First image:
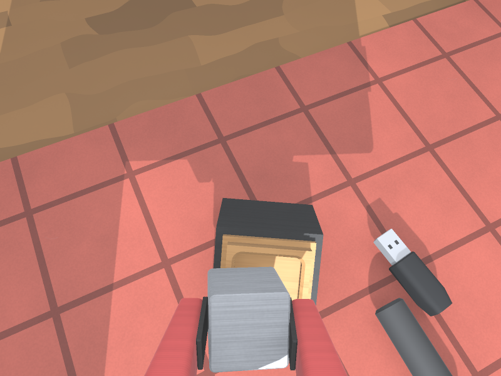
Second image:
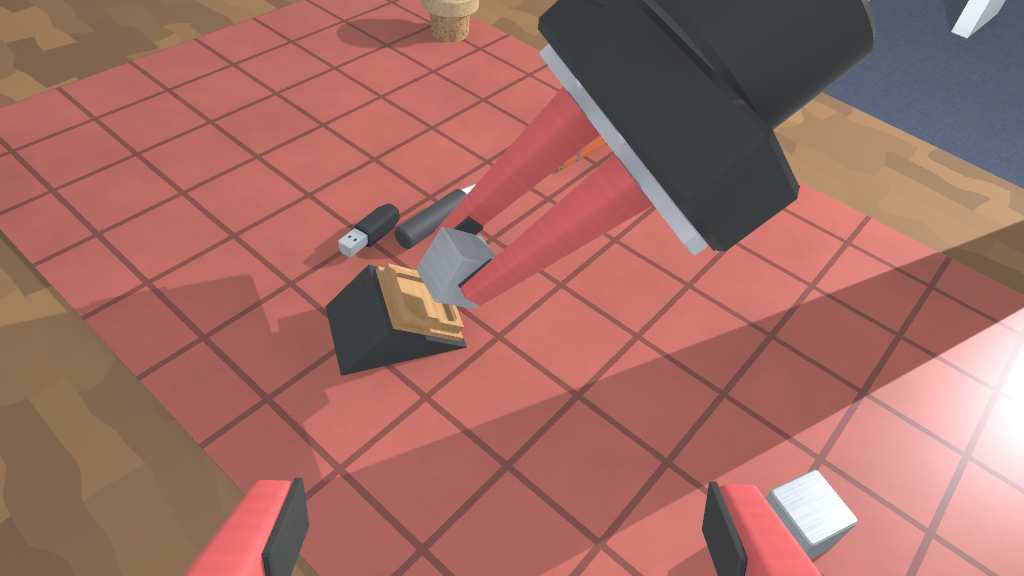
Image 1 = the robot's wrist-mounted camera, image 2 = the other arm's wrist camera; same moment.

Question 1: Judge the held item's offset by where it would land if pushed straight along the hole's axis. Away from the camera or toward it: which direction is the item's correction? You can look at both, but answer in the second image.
Away from the camera.
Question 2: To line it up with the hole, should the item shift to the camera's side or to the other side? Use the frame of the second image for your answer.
the other side
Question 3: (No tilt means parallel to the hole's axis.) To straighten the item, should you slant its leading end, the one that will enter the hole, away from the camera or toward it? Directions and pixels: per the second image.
away
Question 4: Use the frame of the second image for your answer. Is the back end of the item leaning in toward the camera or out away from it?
away
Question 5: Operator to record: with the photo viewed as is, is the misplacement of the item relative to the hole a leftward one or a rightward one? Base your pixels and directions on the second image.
Rightward
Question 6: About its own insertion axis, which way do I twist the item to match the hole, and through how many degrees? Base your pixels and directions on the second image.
Clockwise, through 3.9 degrees.
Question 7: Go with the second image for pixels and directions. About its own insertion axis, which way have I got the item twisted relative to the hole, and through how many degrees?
Counterclockwise, through 3.9 degrees.
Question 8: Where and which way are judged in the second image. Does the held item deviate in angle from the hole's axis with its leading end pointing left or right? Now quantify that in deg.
4.9 degrees right
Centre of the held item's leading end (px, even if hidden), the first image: [241, 299]
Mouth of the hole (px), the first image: [266, 289]
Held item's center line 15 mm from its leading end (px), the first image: [246, 320]
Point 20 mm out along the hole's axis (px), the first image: [269, 313]
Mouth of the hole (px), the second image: [426, 295]
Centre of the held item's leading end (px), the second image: [445, 289]
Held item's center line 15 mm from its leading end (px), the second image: [463, 261]
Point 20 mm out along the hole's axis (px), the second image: [450, 263]
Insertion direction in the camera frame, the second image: [-0.57, 0.67, 0.47]
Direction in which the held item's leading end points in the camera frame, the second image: [-0.52, 0.76, 0.40]
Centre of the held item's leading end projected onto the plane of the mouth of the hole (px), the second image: [429, 309]
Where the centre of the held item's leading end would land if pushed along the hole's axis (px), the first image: [242, 285]
